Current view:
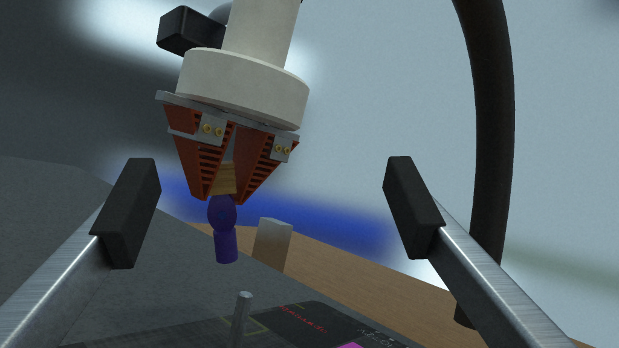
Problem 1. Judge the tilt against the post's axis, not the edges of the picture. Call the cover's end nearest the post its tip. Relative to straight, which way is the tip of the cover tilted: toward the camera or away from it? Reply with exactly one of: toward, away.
away
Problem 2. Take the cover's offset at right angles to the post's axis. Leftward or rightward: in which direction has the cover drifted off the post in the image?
Leftward
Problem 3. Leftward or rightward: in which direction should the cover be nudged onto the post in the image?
Rightward
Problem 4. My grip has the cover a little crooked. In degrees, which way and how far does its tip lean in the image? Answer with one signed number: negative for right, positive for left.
-16°
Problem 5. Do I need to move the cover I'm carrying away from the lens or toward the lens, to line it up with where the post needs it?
I need to move it toward the lens.
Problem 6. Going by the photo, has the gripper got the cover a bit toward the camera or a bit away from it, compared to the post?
A bit away from the camera, 23 mm.
